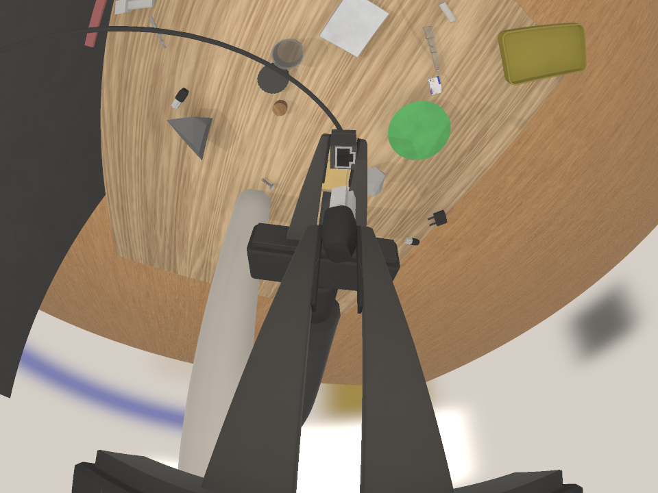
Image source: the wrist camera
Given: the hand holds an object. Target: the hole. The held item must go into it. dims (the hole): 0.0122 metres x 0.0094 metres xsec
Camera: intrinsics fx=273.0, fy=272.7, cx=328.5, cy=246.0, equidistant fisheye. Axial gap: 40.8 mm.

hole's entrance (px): [343, 157]
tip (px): [342, 196]
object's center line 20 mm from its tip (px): [340, 227]
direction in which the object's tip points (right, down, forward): [0.09, -0.75, 0.66]
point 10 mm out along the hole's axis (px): [343, 166]
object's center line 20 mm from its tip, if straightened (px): [342, 227]
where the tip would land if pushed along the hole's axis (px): [343, 153]
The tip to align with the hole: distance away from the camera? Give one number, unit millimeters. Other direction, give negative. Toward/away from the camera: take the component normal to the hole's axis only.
2.7
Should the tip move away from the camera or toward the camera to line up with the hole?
away
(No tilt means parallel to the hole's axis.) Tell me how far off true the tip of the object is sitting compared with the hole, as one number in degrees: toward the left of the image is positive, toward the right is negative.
-2.3°
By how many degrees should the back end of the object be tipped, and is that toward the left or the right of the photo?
2.3°, toward the right.
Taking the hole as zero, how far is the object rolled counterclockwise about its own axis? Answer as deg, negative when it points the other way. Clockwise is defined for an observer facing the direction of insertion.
17.9
